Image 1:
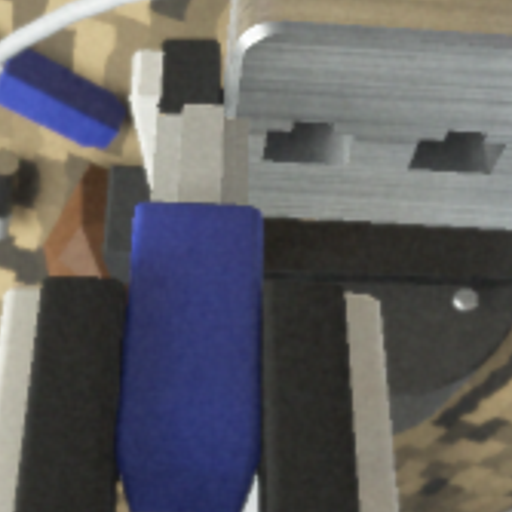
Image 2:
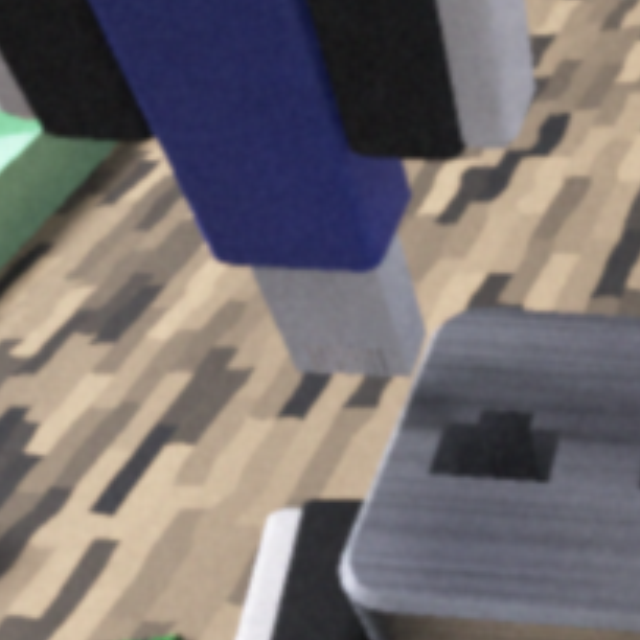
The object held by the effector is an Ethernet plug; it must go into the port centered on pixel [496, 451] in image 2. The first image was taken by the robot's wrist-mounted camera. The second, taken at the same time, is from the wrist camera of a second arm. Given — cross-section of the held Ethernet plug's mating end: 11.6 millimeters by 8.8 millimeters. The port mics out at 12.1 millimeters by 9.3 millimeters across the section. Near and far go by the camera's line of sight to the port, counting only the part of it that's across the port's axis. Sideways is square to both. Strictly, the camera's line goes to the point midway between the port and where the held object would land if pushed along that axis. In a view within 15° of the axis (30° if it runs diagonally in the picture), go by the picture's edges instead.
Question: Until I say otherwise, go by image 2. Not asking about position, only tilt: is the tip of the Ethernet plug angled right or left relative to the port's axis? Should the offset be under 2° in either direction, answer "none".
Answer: none
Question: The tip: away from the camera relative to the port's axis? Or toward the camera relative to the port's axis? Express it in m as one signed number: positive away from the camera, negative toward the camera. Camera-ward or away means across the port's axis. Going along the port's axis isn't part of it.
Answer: 0.0140
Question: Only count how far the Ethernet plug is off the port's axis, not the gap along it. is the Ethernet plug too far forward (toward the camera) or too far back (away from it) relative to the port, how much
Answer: too far back, 14.0 mm
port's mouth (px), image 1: (307, 148)
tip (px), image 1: (202, 130)
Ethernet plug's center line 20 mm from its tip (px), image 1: (196, 265)
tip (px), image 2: (363, 354)
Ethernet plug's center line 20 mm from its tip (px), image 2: (300, 180)
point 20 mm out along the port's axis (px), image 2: (456, 293)
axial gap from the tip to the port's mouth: 0.0044 m
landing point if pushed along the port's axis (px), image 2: (375, 385)
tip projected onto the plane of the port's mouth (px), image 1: (204, 104)
